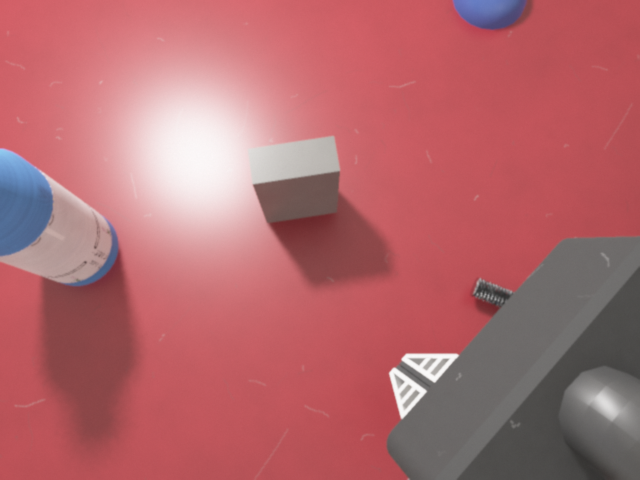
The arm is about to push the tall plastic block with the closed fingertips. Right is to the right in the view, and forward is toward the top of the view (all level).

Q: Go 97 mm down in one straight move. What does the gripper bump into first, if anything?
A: Nothing
